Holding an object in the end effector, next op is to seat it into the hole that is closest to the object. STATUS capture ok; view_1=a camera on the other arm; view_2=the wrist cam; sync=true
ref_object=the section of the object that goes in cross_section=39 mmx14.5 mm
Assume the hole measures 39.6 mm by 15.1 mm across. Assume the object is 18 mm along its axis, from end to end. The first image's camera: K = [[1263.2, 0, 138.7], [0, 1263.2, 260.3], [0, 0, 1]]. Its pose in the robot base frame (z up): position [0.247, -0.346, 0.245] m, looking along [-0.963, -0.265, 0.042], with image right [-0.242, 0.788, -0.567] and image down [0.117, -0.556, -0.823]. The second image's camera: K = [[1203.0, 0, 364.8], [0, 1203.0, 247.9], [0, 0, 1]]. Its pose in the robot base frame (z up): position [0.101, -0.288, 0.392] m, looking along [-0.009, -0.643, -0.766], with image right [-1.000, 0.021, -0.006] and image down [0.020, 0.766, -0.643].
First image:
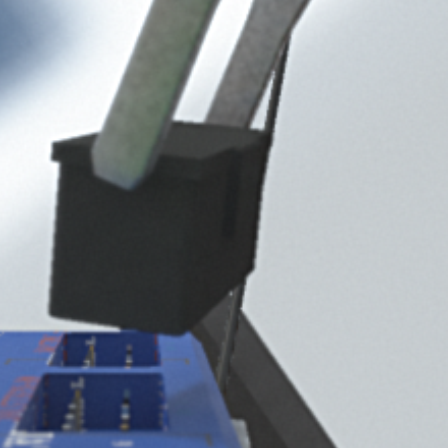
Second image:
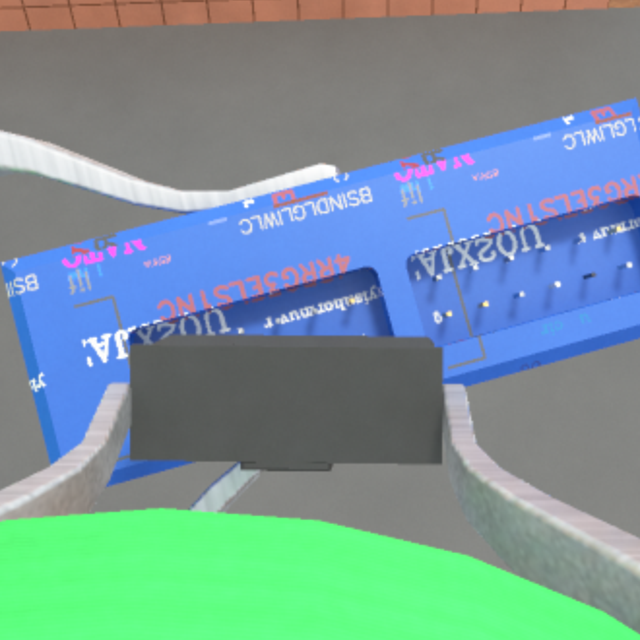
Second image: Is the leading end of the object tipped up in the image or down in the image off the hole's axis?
up

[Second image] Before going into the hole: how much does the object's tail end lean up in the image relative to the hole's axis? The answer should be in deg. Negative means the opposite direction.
-7

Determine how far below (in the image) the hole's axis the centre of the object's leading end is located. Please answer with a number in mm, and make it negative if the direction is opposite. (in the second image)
6.0

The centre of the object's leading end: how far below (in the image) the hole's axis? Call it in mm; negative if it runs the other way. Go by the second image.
6.0

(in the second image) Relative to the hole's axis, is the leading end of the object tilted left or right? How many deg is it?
right, 6°

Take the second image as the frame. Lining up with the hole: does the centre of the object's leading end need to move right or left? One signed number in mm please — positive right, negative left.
-5.2

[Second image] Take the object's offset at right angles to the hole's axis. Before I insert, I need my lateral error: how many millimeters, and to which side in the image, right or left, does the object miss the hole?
5.2 mm, right

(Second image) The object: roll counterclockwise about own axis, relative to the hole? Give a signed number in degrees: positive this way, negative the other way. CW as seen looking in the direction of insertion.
-15

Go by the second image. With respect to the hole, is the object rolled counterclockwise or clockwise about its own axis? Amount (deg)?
clockwise, 15°

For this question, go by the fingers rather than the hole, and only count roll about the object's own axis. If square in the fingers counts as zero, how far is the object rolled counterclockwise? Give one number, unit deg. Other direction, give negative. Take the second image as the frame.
0
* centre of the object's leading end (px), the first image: (162, 291)
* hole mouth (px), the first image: (98, 398)
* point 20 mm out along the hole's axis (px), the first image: (97, 218)
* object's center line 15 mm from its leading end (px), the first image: (174, 160)
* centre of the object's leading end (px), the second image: (298, 385)
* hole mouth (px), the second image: (264, 344)
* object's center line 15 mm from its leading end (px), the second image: (287, 401)
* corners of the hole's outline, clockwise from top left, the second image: (125, 330), (375, 263), (400, 357), (150, 426)
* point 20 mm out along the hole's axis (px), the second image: (261, 342)
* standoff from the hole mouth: 11.6 mm
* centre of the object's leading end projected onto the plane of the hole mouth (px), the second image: (297, 383)
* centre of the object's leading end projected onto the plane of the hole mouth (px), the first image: (162, 393)

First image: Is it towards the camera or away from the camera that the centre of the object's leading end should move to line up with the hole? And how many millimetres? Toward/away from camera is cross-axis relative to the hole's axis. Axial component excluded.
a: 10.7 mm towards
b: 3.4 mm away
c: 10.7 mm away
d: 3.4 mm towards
d
